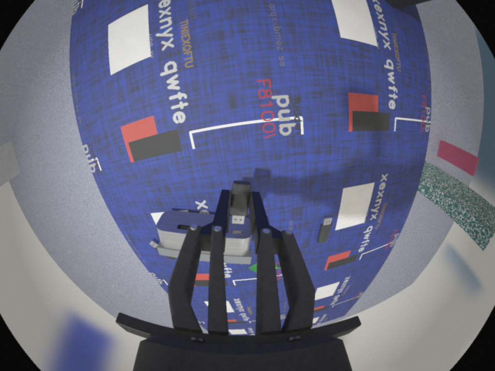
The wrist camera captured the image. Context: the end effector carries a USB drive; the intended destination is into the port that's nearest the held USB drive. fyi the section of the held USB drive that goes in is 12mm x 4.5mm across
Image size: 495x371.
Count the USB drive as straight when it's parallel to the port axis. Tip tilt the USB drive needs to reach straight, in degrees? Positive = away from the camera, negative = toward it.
-3°

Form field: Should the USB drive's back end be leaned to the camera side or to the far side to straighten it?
The back end should be leaned 3° to the far side.
